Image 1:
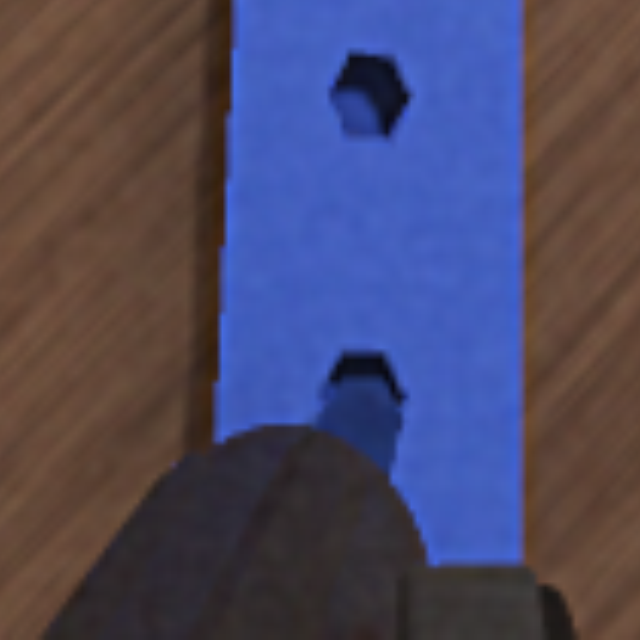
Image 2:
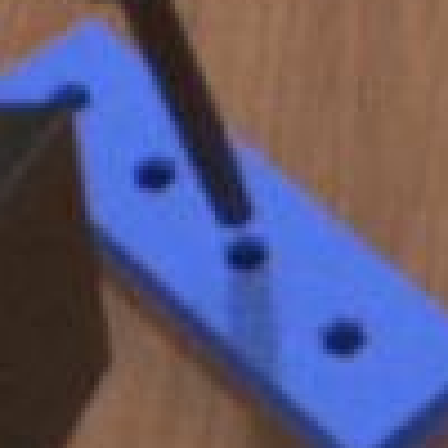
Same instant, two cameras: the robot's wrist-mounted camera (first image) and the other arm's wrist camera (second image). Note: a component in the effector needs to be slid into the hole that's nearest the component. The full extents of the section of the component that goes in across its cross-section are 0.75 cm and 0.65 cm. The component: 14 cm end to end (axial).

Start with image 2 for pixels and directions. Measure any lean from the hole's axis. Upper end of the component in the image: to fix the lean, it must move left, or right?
right
